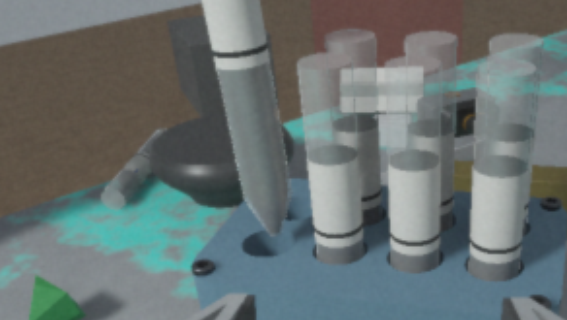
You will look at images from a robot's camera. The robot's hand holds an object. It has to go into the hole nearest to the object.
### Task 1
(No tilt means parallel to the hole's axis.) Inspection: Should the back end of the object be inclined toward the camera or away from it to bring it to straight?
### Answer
The back end should be inclined 3.0° toward the camera.
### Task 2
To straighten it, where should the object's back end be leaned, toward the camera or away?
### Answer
It should be leaned toward the camera.
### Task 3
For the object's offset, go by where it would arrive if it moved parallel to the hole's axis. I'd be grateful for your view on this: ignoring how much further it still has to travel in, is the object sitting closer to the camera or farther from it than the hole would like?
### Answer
closer
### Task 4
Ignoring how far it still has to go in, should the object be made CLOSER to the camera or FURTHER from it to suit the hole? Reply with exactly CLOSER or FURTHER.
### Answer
FURTHER
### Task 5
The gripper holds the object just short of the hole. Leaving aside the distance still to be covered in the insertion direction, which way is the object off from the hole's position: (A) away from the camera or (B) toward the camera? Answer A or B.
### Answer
B
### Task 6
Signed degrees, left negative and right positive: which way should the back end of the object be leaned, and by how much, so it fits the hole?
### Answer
+2.5°
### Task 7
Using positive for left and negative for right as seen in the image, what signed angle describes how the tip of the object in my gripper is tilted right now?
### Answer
-2.5°
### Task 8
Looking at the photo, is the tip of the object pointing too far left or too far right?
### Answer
It's pointing too far right.
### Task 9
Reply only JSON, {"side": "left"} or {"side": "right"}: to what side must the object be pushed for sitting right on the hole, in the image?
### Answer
{"side": "left"}
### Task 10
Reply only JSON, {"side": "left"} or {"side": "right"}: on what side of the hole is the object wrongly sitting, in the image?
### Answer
{"side": "right"}
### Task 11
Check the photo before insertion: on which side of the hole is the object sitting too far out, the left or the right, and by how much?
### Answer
The right, 2.3 mm
